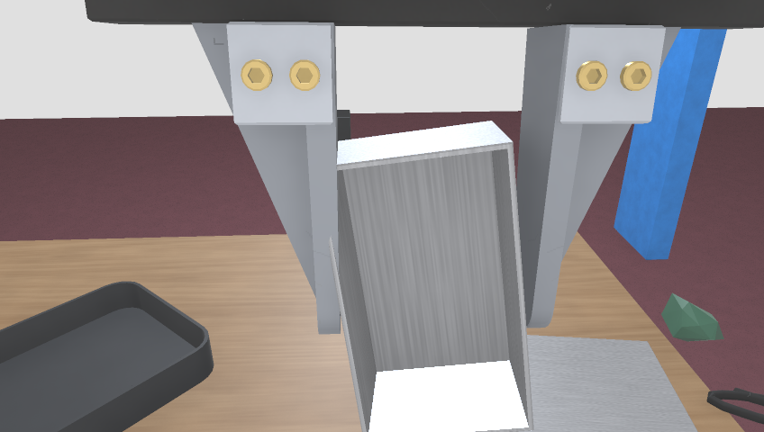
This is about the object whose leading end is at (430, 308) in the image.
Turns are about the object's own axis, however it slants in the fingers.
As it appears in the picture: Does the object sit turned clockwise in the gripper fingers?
no
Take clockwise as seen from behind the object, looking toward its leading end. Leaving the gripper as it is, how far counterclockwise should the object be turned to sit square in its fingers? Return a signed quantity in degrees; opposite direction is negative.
8.5
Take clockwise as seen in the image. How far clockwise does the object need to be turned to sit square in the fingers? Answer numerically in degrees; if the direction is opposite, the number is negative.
8.5
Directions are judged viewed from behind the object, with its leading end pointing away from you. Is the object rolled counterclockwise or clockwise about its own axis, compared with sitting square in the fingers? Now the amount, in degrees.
8.5° clockwise
